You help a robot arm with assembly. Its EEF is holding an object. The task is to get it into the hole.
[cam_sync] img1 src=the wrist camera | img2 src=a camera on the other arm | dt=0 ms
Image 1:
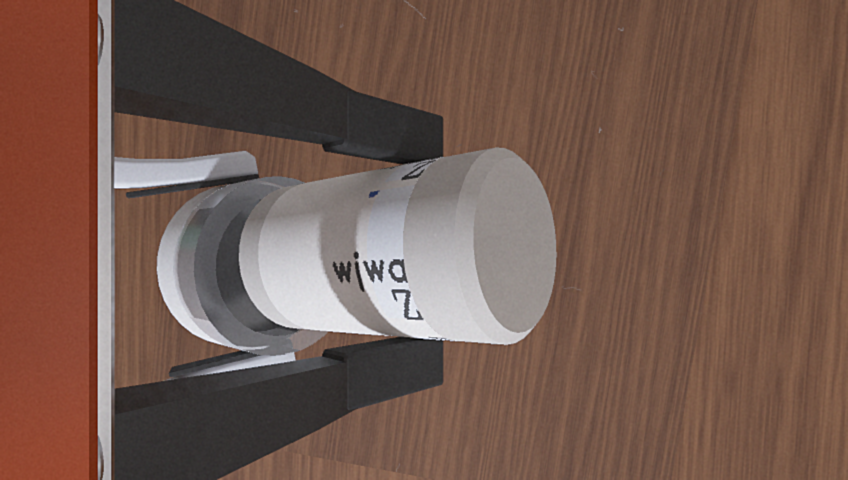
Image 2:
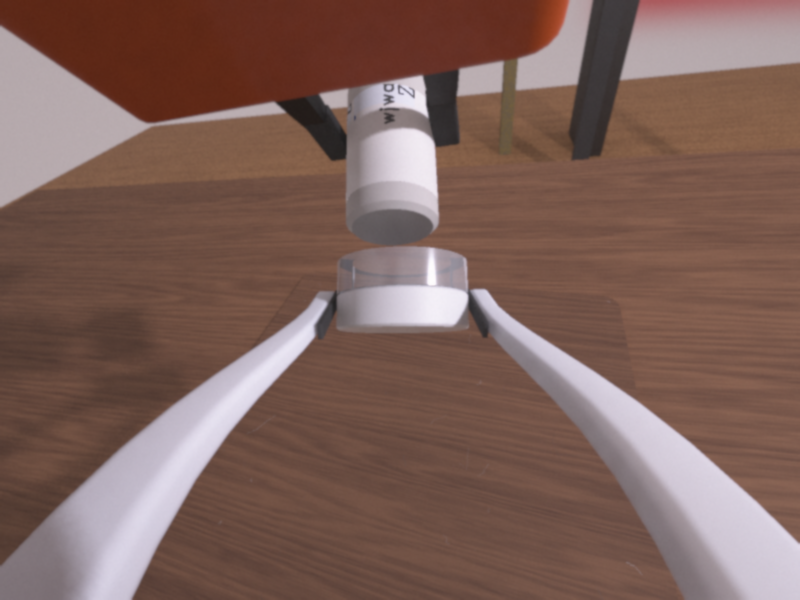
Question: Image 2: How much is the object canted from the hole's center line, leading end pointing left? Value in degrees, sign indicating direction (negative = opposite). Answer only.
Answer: -1

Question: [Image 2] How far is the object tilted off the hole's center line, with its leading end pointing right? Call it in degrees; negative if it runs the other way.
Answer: 1

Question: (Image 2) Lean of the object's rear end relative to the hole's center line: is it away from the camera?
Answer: yes

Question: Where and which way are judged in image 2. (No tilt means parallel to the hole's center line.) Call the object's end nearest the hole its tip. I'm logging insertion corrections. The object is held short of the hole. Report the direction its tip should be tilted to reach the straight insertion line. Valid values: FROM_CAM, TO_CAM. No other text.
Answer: FROM_CAM

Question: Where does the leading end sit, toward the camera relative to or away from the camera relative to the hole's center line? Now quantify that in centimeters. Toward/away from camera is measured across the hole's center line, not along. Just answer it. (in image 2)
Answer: toward, 0.33 cm

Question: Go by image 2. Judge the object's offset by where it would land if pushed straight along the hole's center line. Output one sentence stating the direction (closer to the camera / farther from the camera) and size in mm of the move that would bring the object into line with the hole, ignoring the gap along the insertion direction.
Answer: Move it 3.3 mm farther from the camera.

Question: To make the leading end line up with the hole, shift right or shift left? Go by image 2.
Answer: right

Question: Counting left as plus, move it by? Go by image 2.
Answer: -3.3 mm
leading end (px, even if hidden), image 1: [297, 257]
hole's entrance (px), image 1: [284, 265]
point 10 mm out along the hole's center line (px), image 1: [305, 266]
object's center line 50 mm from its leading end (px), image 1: [473, 247]
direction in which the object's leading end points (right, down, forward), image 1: [-0.79, 0.04, 0.61]
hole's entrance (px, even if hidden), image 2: [401, 264]
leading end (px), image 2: [392, 229]
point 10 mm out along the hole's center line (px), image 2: [401, 238]
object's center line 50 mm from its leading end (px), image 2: [390, 114]
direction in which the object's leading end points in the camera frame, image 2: [0.03, 0.97, -0.25]
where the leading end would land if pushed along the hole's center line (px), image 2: [392, 262]
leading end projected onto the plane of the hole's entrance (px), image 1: [270, 256]
